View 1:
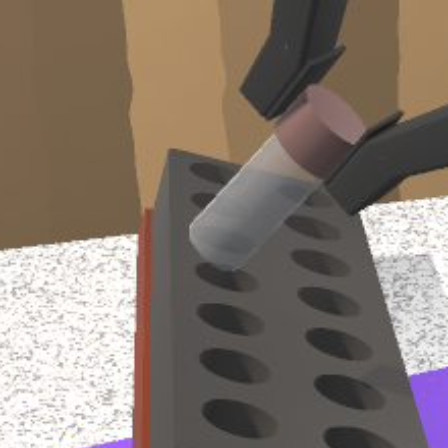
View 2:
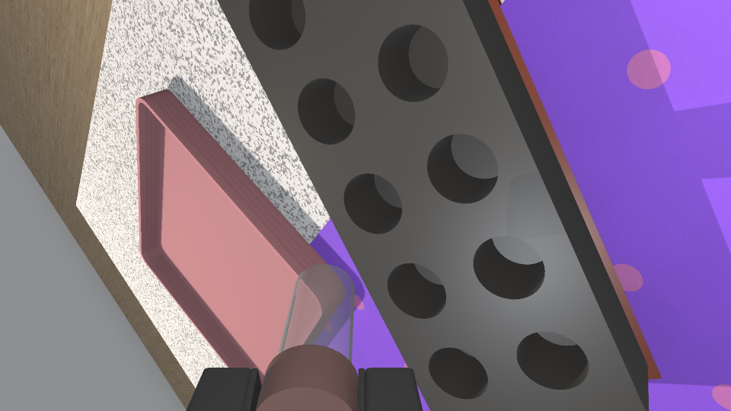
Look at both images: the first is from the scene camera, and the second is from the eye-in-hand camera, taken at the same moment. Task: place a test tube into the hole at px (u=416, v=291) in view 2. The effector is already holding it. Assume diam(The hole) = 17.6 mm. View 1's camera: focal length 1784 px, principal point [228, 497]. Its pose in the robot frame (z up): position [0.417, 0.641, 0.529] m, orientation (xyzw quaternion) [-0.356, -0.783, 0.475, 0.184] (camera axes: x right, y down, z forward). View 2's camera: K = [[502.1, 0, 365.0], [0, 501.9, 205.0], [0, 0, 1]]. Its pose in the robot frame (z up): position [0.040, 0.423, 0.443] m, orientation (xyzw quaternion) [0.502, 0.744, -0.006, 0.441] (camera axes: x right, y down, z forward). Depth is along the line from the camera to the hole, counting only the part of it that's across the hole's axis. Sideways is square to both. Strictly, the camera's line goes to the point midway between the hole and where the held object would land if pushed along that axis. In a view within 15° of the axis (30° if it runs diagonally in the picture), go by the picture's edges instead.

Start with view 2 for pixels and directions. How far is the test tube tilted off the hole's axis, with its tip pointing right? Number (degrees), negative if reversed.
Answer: -21.3

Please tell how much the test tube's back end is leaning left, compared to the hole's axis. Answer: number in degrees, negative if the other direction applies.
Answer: -21.3

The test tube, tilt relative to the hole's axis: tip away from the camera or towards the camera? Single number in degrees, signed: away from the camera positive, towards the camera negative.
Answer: 16.2
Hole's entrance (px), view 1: [235, 366]
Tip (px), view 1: [212, 248]
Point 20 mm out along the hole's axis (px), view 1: [258, 287]
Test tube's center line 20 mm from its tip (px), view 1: [266, 190]
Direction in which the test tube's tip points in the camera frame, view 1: [-0.62, 0.58, 0.53]
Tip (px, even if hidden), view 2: [324, 288]
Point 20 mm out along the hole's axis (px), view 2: [386, 331]
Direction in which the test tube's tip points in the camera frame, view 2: [0.00, -0.39, 0.92]
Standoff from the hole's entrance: 20.8 mm
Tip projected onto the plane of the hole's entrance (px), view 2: [362, 252]
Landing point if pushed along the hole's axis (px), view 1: [190, 329]

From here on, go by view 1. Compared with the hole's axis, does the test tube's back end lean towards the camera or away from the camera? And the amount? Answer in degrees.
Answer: 9.7 deg towards

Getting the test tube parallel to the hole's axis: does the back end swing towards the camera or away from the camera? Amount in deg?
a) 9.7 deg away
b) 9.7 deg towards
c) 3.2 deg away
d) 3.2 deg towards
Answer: a

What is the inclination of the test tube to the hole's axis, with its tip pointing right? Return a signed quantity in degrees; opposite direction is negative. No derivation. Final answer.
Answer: -24.8

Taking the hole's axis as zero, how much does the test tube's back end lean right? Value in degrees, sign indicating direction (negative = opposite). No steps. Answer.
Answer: 24.8

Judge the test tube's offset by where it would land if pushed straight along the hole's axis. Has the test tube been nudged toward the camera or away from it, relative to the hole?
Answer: Away from it

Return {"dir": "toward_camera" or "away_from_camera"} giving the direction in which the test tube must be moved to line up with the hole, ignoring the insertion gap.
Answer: {"dir": "toward_camera"}
